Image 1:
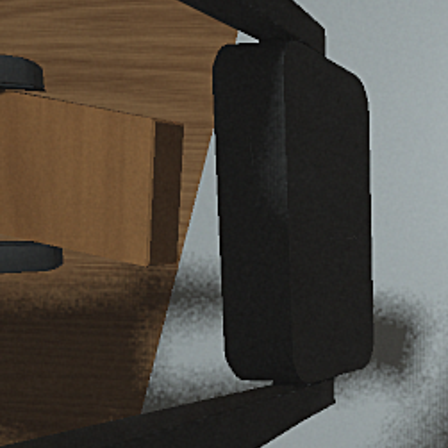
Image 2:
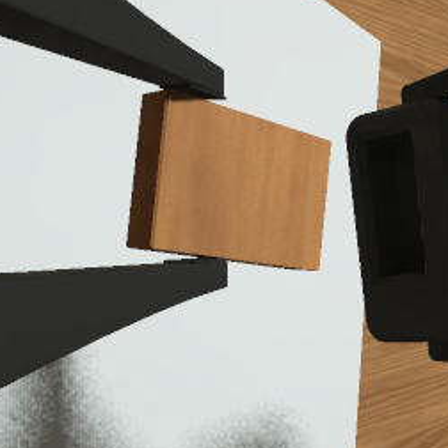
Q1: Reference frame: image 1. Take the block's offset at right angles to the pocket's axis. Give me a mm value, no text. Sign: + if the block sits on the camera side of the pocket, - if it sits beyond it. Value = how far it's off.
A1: -2
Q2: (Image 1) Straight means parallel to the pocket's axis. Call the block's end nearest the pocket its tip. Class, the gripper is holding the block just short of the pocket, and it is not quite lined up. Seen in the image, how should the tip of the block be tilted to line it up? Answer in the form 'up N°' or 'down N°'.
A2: up 11°
